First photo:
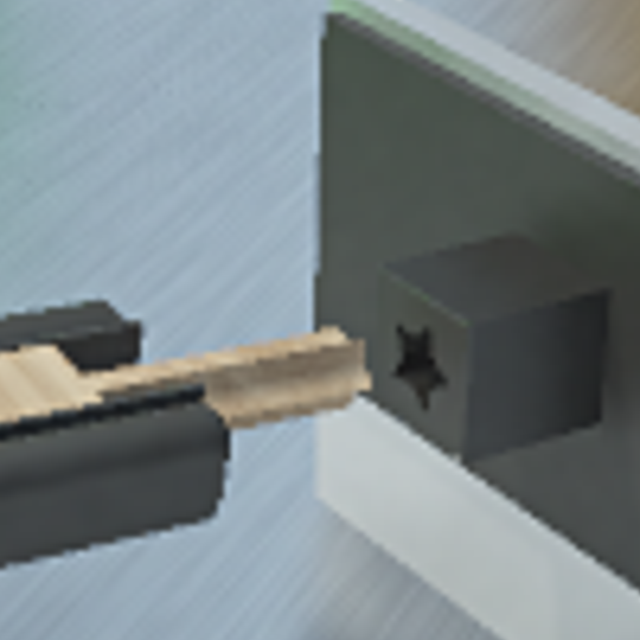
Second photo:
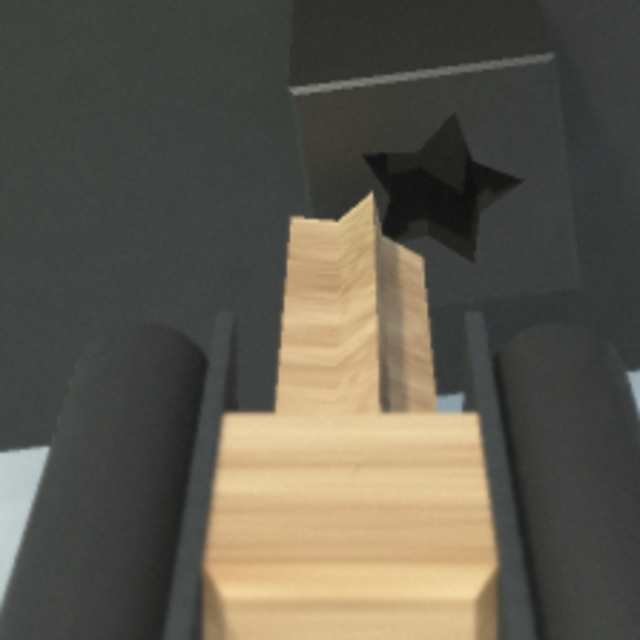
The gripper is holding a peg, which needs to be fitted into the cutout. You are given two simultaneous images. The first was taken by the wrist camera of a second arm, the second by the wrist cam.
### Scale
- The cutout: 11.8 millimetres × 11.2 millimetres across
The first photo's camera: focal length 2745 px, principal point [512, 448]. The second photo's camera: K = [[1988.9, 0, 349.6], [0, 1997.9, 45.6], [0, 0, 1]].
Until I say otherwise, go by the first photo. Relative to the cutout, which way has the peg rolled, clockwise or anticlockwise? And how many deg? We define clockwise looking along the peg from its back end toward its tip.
8 degrees clockwise

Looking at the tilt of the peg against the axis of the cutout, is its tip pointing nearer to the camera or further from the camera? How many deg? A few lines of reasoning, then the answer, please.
Tip at [351, 366]
10 mm back along its center line: [279, 380]
If it were straight, that would be at [279, 385]
The difference has a component of 1.1 px nearer to the camera
At about 4.18 px/mm, that's 1.1 / 4.18 = 0.3 mm
Its back end leans asin(0.3 / 10) = 2° that way, so its tip points further from the camera
Answer: 2 degrees further

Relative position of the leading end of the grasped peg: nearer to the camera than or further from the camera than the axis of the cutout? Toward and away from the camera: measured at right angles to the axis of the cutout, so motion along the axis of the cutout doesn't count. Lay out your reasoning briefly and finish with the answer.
The first photo: tip at [351, 366], cutout at [418, 365]
The second photo: tip at [350, 257], cutout at [437, 192]
Let g be the gap along the axis, d the offset away from the first photo's camera, and s the offset downward in the first photo
s ≈ -1.9 mm
In the first photo it looks 7.7 mm out along the axis: 0.85 g + 0.53 d = 7.7
In the second photo it looks -6.6 mm across the axis (right is positive): -0.86 d + 0.51 s = -6.6
Solving: g = 5.0 mm, d = 6.5 mm
Answer: further

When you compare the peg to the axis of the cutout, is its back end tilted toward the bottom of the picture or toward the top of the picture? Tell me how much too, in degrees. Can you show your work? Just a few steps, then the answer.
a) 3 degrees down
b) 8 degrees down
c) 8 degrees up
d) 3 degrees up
Tip at [351, 366]
10 mm back along its center line: [279, 380]
If it were straight, that would be at [279, 385]
The difference has a component of 4.6 px toward the top of the picture
At about 8.62 px/mm, that's 4.6 / 8.62 = 0.5 mm
Its back end leans asin(0.5 / 10) = 3° that way, so its tip points toward the bottom of the picture
Answer: d
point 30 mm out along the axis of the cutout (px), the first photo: [197, 424]
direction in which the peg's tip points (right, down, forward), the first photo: [0.80, -0.18, 0.57]
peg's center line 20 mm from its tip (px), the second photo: [350, 383]
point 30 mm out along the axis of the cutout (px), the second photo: [466, 402]
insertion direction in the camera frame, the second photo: [-0.01, -0.33, 0.95]
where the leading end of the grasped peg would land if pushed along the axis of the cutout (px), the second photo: [349, 227]
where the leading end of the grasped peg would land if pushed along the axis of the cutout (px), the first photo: [386, 357]

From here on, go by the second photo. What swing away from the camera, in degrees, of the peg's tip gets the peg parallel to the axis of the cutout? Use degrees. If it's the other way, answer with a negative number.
-3

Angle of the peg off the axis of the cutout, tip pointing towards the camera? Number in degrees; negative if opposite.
-3
